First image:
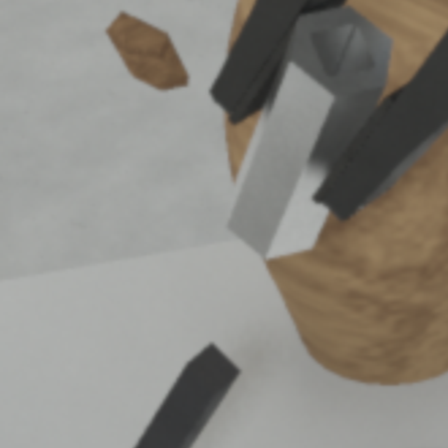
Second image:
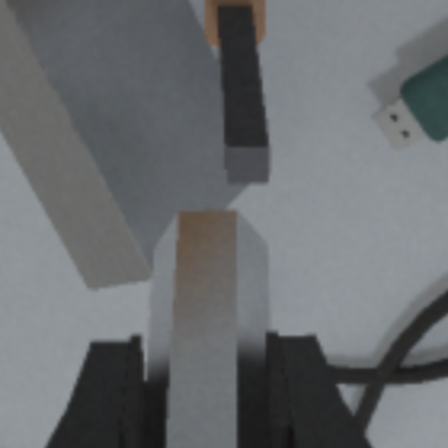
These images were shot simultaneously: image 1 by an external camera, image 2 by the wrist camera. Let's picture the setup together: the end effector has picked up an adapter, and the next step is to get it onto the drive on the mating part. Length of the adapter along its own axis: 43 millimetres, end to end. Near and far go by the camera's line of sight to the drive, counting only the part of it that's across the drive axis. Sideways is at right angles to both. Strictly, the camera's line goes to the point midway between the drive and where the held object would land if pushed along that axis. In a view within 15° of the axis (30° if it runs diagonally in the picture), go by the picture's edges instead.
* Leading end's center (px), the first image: (272, 217)
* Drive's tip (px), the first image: (213, 367)
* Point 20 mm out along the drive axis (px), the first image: (259, 297)
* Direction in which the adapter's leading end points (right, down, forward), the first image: [-0.19, 0.57, 0.80]
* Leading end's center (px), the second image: (211, 244)
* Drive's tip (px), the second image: (248, 165)
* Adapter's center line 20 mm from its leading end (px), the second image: (208, 368)
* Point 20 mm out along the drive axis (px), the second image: (255, 243)
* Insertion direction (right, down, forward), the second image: [-0.06, -0.63, 0.78]
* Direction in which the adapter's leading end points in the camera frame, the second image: [-0.02, -0.75, 0.67]
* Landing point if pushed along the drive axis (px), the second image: (207, 132)
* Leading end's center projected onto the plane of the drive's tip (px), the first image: (209, 319)
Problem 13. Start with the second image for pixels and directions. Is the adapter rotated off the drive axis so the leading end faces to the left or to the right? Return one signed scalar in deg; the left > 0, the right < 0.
-3
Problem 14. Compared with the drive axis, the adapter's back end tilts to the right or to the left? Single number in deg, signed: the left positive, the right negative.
3
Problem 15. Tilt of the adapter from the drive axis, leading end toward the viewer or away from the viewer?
Toward
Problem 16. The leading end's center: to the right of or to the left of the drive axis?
Left
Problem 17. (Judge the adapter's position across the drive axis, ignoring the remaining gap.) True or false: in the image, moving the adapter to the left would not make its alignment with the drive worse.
False
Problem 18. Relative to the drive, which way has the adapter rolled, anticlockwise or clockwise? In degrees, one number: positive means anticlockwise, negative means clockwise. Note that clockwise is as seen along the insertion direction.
-27
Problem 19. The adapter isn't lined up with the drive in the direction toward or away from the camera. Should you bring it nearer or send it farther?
Farther
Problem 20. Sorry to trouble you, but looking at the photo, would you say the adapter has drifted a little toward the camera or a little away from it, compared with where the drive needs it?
toward
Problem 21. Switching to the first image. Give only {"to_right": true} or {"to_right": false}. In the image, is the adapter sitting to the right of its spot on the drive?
{"to_right": false}
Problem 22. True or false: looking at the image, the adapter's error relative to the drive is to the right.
False
